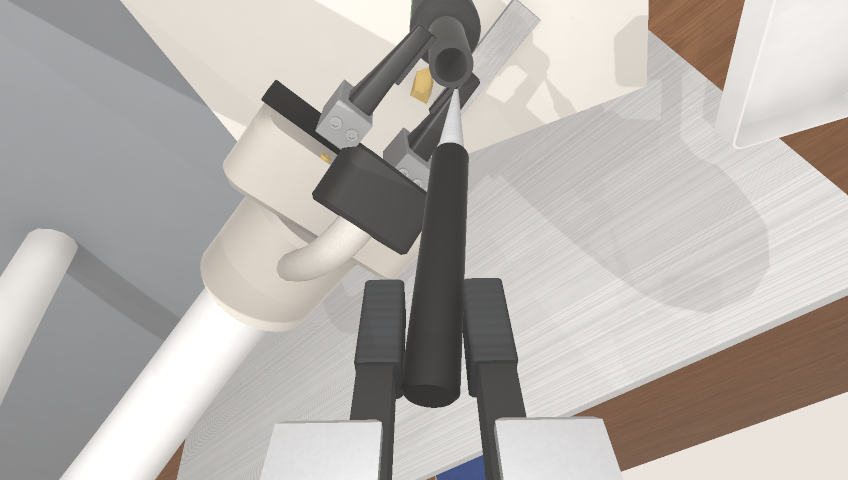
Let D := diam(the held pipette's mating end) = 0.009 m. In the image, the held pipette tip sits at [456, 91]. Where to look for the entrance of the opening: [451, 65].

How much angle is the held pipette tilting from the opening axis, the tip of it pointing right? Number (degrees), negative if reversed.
+7
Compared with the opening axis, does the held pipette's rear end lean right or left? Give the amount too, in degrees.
left, 7°
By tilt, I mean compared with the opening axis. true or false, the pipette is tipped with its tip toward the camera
true
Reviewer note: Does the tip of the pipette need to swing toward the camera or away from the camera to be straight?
The tip needs to swing 6° away from the camera.
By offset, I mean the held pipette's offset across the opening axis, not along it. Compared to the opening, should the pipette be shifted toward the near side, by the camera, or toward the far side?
Toward the near side, 5.4 mm.
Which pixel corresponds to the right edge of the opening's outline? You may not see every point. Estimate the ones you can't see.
[467, 61]
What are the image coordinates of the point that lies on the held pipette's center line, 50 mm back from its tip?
[449, 169]
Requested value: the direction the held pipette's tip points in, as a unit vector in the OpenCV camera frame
[0.09, -0.71, 0.70]
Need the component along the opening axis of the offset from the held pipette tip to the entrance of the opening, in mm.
13.9 mm
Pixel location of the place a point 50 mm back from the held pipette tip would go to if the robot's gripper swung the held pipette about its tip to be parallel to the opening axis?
[467, 152]
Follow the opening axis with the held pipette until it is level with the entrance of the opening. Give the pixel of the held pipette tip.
[453, 78]
